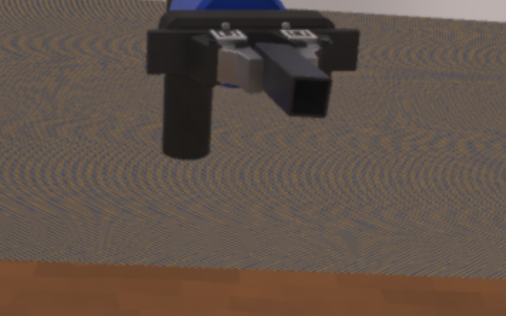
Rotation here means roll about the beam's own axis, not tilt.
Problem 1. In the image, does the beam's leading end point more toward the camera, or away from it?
toward
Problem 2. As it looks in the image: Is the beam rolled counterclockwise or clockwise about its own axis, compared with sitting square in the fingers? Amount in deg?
5° clockwise
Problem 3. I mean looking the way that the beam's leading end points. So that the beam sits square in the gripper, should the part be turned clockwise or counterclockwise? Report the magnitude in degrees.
5° clockwise
